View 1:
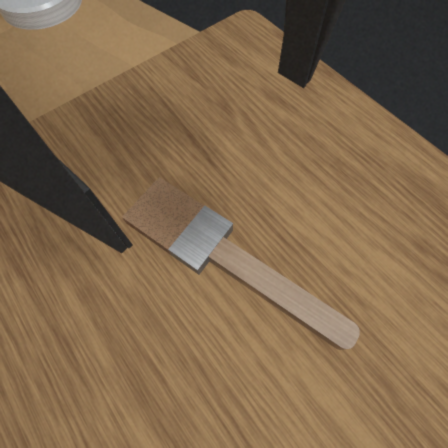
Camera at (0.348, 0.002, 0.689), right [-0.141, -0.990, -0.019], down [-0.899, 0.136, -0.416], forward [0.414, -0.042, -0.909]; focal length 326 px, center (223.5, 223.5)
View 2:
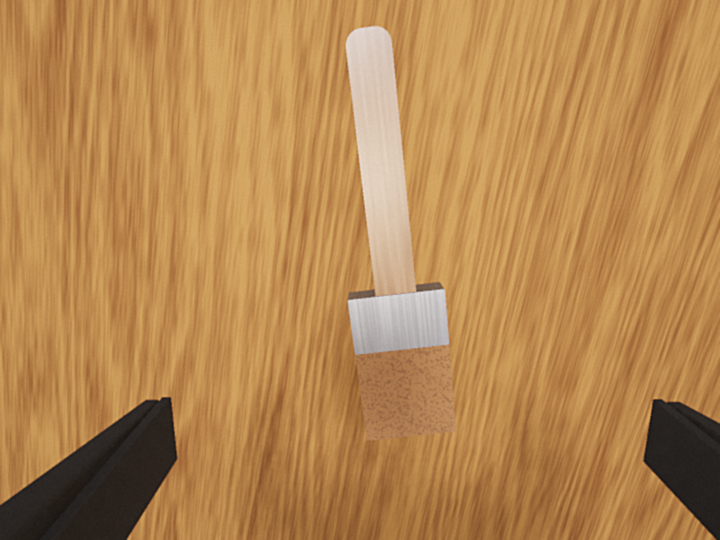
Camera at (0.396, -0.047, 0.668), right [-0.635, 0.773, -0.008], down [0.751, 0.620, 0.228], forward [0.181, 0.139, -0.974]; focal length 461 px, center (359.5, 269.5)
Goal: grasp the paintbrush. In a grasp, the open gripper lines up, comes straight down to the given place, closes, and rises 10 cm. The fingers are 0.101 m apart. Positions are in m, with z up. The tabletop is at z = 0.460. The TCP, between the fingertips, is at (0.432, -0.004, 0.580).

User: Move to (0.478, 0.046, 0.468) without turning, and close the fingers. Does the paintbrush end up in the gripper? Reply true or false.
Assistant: true
